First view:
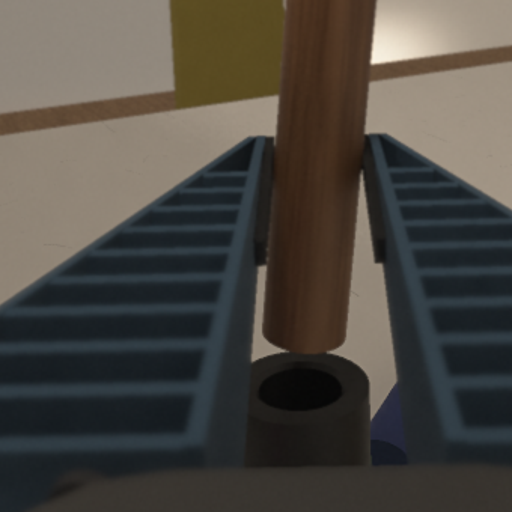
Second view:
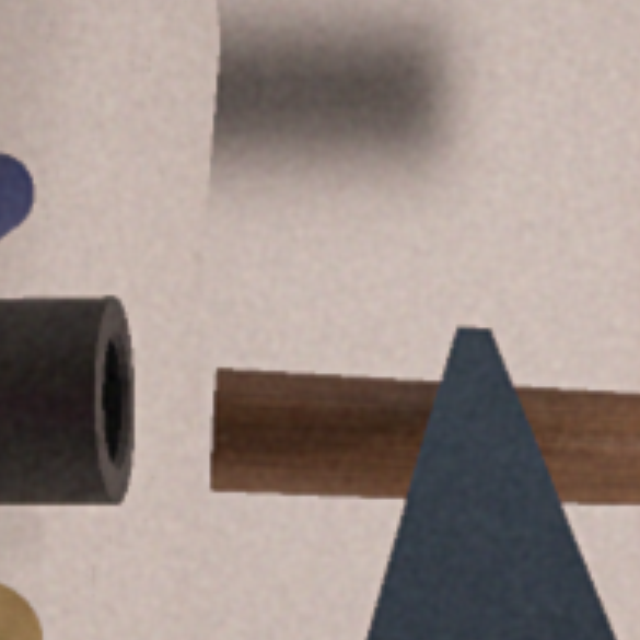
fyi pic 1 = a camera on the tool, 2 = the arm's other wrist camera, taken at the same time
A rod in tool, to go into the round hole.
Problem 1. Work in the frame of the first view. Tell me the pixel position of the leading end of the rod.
[304, 332]
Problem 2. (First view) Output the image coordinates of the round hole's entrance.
[300, 384]
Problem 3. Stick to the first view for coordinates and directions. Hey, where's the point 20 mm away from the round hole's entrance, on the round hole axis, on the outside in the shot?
[296, 283]
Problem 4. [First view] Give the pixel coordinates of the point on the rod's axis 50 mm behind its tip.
[326, 54]
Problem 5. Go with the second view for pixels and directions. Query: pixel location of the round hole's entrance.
[116, 400]
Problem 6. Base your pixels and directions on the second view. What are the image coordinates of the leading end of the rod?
[213, 429]
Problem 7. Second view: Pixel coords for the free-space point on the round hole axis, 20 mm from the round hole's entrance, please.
[275, 398]
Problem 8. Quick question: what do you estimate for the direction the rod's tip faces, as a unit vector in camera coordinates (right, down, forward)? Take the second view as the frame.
[-0.95, -0.06, -0.29]
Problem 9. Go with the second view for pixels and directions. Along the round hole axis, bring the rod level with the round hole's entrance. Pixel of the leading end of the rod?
[114, 430]
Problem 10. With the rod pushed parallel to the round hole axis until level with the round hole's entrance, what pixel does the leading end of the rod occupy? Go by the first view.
[305, 396]
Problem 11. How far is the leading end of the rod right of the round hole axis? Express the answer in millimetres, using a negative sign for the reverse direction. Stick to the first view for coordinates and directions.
+1.0
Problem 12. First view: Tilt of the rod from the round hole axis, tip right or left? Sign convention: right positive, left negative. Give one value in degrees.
-6
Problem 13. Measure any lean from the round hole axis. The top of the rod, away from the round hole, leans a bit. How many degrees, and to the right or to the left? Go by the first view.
6° to the right
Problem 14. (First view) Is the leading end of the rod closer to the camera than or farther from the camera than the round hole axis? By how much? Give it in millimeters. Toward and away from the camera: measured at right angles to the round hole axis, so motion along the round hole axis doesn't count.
closer, 4.0 mm
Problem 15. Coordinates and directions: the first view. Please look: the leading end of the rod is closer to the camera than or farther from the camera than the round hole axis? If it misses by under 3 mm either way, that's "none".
closer
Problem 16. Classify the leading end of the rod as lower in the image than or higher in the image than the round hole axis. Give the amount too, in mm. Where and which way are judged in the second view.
lower, 3.6 mm
